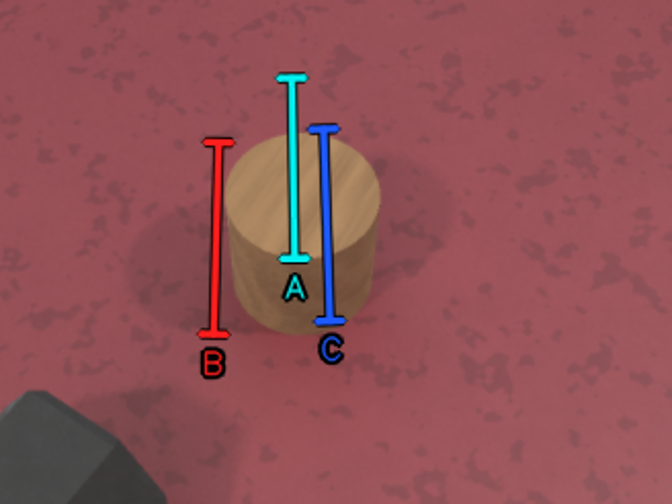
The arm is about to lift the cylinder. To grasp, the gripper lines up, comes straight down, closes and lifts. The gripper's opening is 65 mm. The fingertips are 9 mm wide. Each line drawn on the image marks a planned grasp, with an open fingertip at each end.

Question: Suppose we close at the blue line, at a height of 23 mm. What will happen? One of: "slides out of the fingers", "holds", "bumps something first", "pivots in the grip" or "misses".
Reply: holds
